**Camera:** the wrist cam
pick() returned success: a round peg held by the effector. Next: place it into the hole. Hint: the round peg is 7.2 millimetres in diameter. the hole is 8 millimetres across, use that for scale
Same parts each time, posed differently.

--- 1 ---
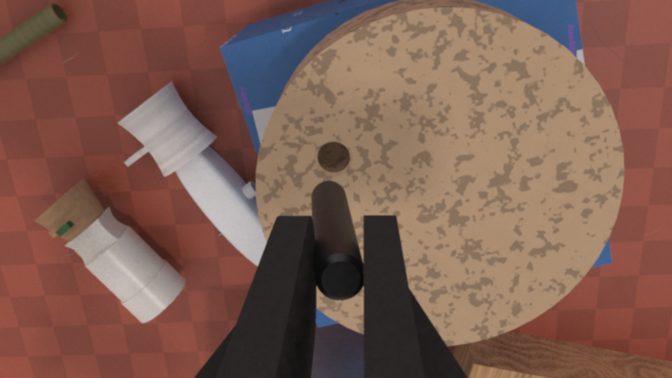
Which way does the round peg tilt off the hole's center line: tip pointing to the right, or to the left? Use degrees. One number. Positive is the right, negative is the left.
-4
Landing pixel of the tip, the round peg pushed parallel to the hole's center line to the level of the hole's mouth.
[333, 156]

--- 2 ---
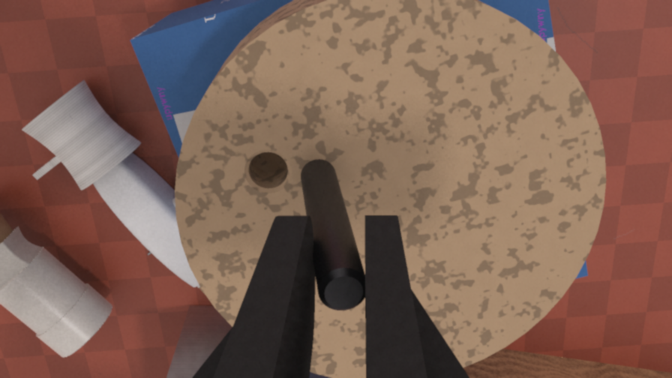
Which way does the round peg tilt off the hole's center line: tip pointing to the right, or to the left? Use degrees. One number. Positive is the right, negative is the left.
-5
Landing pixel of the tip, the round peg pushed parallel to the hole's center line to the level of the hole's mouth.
[317, 173]

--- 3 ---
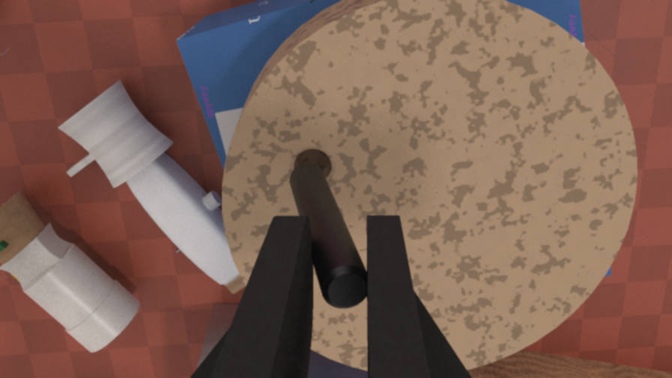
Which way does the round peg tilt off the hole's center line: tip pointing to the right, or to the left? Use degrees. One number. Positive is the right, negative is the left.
-8
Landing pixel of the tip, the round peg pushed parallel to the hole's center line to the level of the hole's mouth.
[306, 169]

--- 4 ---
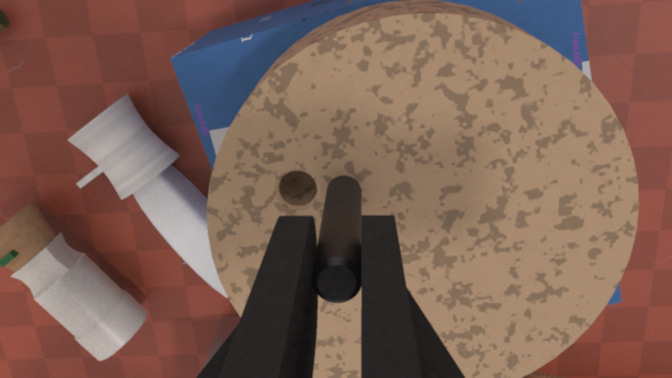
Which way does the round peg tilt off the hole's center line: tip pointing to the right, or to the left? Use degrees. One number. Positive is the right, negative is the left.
+1
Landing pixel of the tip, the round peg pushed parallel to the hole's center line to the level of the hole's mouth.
[344, 190]

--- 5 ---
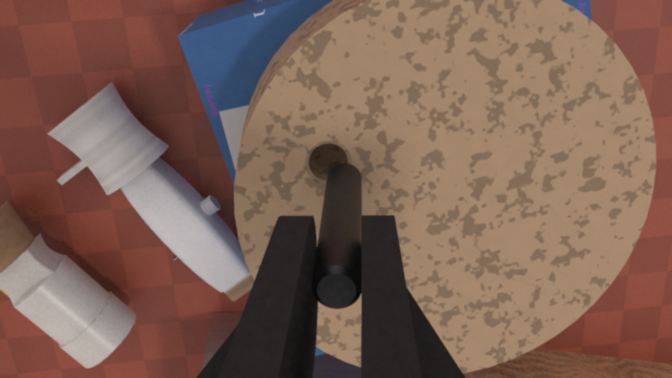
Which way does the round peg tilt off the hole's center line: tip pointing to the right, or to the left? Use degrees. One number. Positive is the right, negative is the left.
+7
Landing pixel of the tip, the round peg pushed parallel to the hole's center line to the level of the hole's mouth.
[344, 177]

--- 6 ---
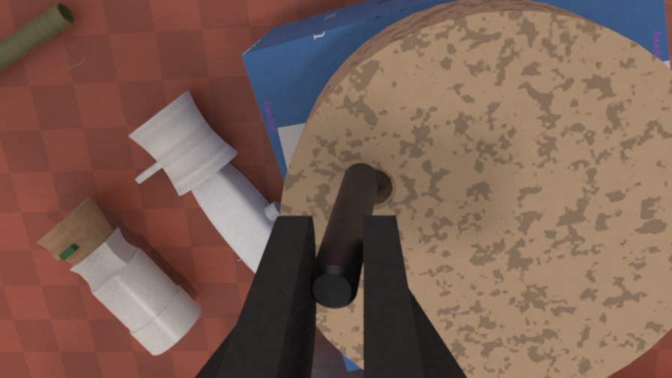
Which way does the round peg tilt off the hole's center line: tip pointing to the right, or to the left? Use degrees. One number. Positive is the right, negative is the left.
+3
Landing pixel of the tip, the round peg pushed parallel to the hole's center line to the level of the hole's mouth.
[361, 177]
